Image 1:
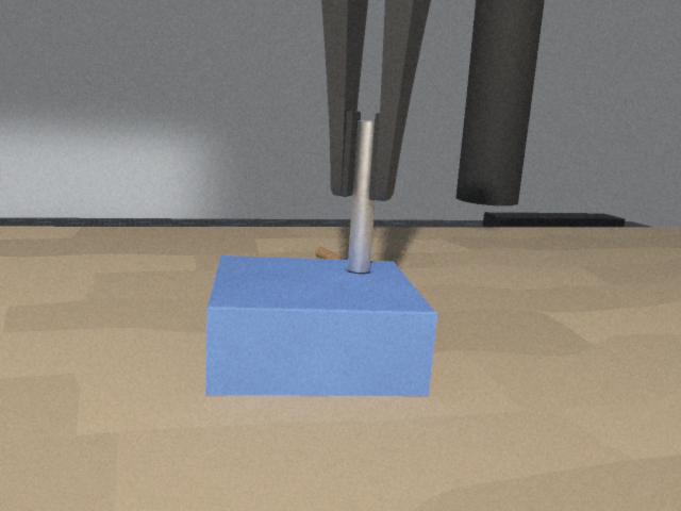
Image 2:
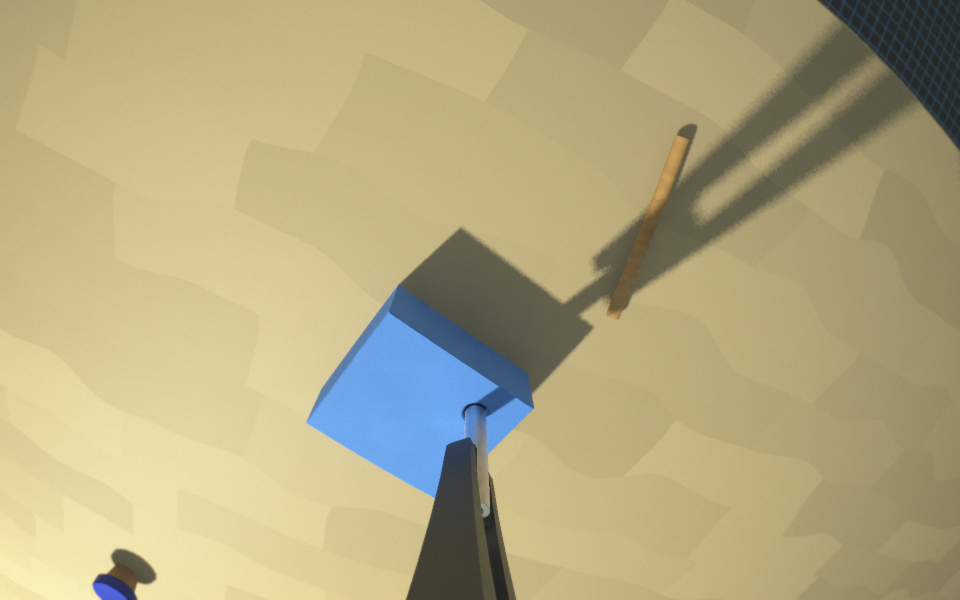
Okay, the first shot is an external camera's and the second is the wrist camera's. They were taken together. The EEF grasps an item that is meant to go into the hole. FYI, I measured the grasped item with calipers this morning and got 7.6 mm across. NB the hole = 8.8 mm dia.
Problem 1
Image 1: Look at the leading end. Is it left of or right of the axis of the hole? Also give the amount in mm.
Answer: 0.1 mm right
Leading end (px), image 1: (358, 269)
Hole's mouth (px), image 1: (358, 270)
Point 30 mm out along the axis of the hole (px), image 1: (364, 181)
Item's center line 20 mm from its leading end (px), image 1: (362, 211)
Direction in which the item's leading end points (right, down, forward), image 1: [-0.06, 0.97, 0.23]
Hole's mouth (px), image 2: (475, 413)
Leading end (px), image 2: (475, 414)
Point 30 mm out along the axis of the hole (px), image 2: (476, 467)
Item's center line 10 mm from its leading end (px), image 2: (475, 430)
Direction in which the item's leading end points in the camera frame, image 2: [0.00, -0.37, 0.93]
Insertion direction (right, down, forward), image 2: [0.00, -0.37, 0.93]
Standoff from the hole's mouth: 0.2 mm
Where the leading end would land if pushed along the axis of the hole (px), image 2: (475, 413)
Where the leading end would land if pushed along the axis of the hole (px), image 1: (358, 270)
